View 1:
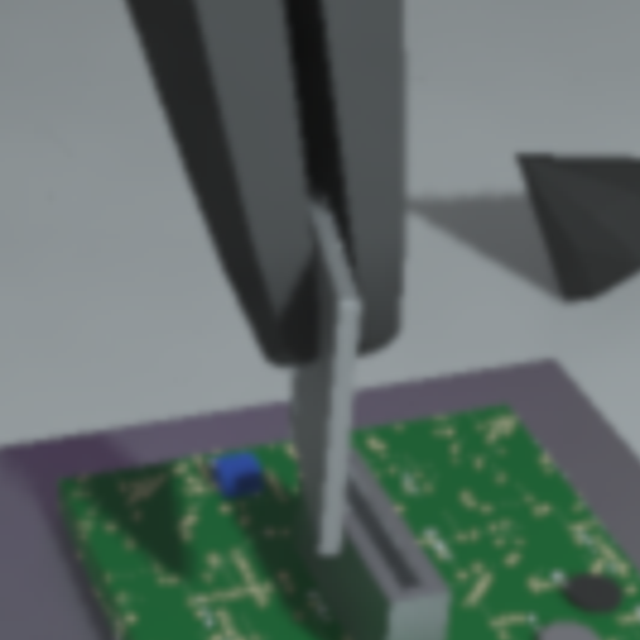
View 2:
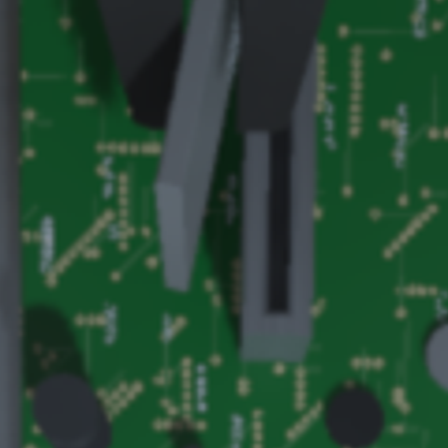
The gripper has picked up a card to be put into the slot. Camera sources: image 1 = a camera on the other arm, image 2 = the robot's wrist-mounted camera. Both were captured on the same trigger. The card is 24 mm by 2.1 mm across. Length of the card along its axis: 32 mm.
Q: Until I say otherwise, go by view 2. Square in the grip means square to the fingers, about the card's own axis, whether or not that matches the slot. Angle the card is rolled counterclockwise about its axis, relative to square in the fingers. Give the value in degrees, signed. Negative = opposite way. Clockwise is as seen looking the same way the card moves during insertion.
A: -12

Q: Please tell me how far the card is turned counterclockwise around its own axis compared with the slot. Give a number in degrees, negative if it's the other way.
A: -12

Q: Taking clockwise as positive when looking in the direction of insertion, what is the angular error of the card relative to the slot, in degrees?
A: 12°

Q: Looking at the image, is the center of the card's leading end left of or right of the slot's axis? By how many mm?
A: left, 7.8 mm
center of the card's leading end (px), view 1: (312, 489)
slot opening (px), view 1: (372, 521)
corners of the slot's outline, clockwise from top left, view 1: (325, 464), (344, 461), (422, 582), (403, 586)
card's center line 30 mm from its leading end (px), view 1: (329, 259)
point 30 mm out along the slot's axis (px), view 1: (393, 301)
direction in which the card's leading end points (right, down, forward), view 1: [-0.07, 0.80, 0.59]
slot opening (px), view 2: (279, 186)
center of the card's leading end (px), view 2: (202, 164)
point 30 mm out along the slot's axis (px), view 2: (298, 70)
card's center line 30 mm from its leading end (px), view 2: (201, 35)
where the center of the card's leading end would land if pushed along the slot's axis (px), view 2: (202, 184)
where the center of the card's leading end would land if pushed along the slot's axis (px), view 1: (309, 533)

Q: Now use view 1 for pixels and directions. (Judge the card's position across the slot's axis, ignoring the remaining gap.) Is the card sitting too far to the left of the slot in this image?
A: Yes
